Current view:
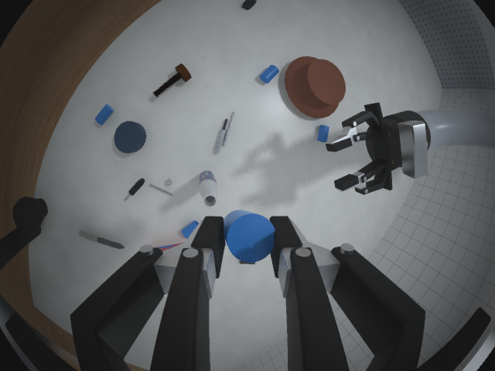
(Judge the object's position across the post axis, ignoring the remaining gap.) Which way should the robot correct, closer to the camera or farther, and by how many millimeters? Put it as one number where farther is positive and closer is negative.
+8.2 mm

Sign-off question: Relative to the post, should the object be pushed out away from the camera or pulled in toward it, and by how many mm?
Out away from the camera, 8.2 mm

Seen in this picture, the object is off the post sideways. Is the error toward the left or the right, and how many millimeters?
Toward the right, 13.9 mm

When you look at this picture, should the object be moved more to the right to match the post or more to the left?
left

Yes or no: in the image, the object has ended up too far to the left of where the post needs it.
No

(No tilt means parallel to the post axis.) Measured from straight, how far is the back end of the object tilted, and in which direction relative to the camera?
18°, toward the camera
